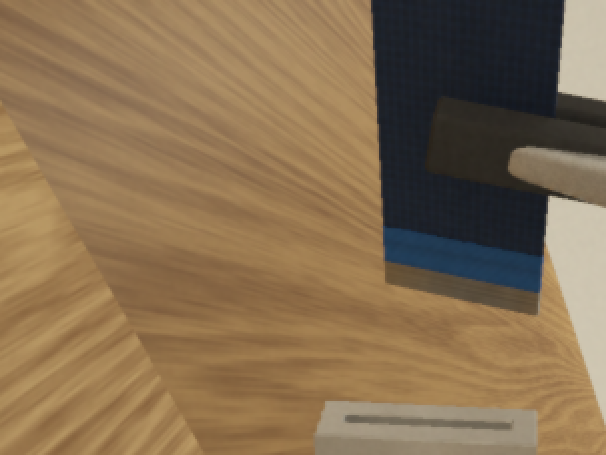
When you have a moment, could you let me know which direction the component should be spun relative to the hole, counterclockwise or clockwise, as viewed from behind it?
Counterclockwise
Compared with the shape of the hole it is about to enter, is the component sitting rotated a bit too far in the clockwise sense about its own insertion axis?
Yes
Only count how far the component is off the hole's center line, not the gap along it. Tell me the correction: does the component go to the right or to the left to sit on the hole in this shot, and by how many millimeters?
To the left, 5.0 millimeters
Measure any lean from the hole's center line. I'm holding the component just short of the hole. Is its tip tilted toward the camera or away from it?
Away from the camera.
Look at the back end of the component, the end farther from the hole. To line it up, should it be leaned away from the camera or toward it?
Away
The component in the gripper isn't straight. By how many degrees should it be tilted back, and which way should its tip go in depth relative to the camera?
8°, tip toward the camera
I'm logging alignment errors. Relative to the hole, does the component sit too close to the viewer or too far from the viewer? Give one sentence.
It sits too far from the viewer.
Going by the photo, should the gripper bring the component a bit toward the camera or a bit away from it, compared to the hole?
A bit toward the camera, 9.1 mm.
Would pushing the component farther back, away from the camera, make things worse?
Yes
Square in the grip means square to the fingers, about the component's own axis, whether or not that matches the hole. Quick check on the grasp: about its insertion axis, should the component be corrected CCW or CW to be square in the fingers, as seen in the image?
CCW
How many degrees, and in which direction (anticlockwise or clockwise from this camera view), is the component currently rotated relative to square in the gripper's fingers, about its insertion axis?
17°, clockwise
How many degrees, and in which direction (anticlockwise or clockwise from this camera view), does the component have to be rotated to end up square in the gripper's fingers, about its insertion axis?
17°, anticlockwise
